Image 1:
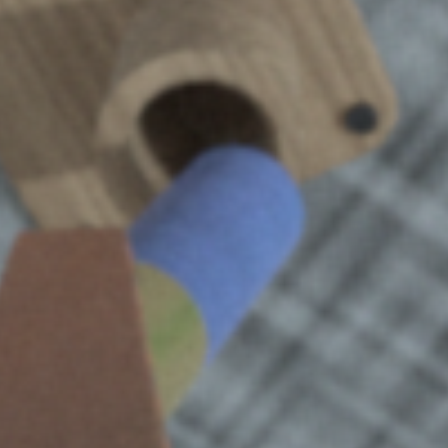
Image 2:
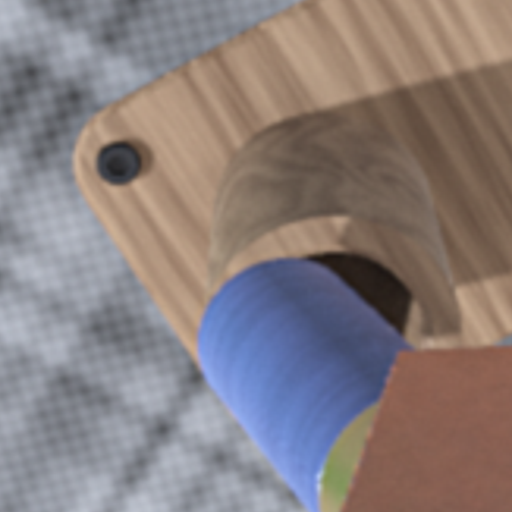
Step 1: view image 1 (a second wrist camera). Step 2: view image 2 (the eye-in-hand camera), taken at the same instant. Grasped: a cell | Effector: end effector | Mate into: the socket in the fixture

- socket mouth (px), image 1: [199, 151]
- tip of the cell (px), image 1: [241, 206]
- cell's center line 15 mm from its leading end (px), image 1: [194, 262]
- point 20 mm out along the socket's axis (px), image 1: [192, 222]
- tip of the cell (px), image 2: [277, 333]
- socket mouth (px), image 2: [334, 338]
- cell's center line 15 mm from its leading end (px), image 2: [337, 398]
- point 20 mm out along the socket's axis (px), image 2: [341, 434]
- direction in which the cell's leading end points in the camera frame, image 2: [-0.48, -0.32, 0.82]
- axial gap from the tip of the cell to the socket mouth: 7.0 mm
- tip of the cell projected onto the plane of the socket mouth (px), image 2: [277, 303]
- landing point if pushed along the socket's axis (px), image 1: [242, 183]

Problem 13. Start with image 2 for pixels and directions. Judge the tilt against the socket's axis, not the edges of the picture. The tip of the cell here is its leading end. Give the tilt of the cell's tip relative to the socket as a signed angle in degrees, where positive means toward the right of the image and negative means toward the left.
-18°

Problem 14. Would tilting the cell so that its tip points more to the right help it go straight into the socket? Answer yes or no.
yes

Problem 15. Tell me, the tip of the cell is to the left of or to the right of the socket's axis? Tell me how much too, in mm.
5.0 mm left

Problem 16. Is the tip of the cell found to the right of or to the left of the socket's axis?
left

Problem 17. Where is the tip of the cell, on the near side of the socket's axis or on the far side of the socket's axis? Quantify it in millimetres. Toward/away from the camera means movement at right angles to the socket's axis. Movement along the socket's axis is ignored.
3.7 mm to the near side

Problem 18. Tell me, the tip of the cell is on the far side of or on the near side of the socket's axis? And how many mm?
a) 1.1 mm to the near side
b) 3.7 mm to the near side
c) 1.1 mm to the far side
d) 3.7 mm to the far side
b

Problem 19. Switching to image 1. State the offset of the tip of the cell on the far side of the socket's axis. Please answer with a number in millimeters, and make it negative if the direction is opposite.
3.5

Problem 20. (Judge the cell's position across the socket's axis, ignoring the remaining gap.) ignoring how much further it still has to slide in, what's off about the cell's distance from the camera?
it's too far
